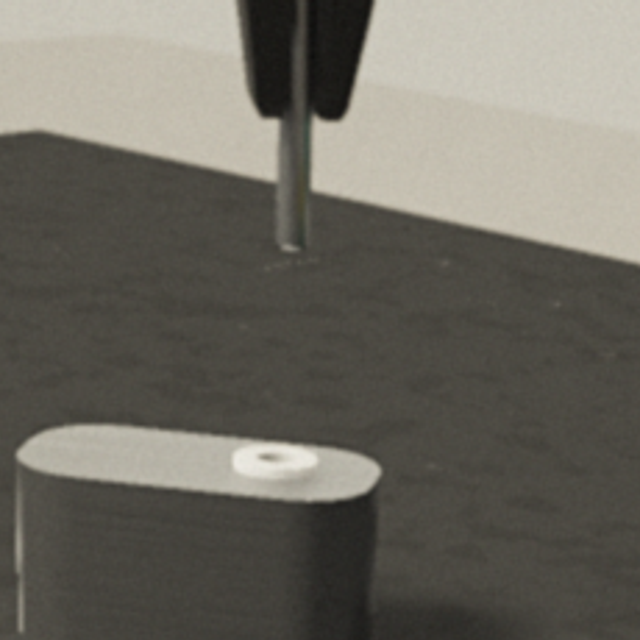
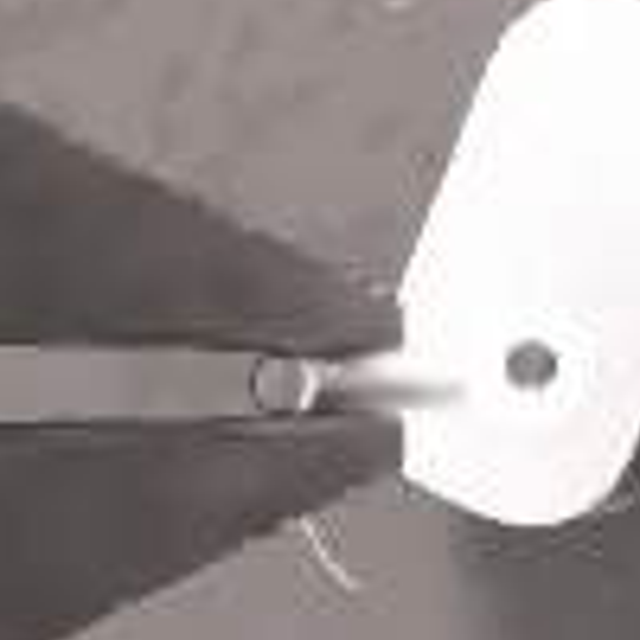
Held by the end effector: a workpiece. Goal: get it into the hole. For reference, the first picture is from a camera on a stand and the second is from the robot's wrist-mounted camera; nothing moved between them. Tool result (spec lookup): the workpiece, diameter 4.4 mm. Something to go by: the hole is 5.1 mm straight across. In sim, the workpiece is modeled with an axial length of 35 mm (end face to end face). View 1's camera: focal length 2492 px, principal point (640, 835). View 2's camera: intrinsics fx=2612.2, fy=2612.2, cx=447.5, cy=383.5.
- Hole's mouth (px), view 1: (275, 457)
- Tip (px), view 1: (292, 247)
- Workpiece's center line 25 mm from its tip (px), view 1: (298, 42)
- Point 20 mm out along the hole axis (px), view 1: (279, 305)
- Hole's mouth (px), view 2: (529, 366)
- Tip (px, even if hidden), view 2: (443, 383)
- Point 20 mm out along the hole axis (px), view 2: (463, 364)
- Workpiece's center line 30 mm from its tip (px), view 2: (309, 383)
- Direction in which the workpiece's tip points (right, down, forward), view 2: [0.29, 0.00, 0.96]
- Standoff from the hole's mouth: 27.3 mm
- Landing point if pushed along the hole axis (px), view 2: (536, 383)
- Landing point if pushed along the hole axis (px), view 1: (286, 456)
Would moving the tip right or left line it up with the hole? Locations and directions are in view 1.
Left
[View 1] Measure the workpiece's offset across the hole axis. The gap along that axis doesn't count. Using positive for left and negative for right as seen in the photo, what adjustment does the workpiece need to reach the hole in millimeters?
+1.4 mm
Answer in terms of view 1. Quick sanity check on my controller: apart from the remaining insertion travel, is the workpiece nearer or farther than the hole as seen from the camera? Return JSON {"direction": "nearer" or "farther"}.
{"direction": "farther"}
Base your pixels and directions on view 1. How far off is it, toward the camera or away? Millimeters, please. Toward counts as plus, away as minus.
-0.9 mm
